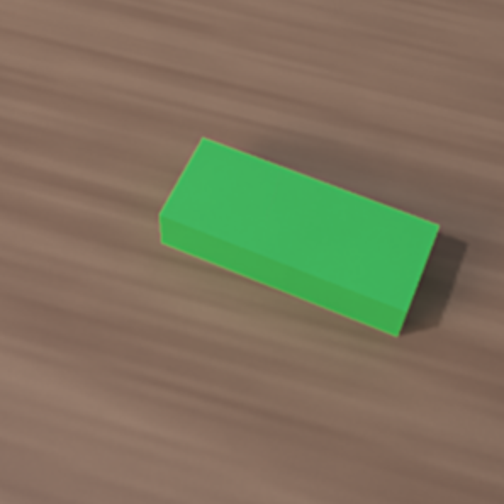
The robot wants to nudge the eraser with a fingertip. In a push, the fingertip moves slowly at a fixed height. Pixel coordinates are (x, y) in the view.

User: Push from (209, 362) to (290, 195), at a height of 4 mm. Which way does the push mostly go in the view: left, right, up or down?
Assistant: up

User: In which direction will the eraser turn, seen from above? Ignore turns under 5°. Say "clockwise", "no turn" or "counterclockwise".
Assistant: clockwise
